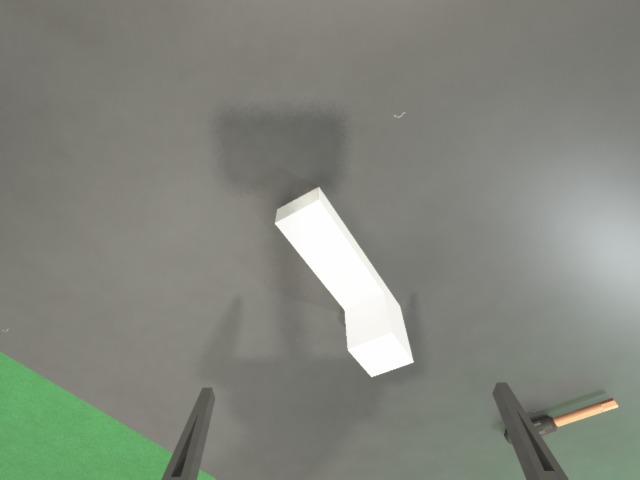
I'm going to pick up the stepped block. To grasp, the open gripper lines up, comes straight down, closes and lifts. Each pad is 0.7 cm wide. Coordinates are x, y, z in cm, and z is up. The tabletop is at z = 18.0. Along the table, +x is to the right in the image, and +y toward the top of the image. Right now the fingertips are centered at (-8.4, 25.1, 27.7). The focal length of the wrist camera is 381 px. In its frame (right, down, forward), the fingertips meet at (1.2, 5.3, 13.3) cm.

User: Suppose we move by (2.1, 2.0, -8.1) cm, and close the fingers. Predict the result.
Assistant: The fingers miss it, and close on air.

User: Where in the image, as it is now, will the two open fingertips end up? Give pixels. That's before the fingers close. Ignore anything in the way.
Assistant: (285, 218) and (485, 214)

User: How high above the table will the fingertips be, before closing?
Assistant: 1.6 cm
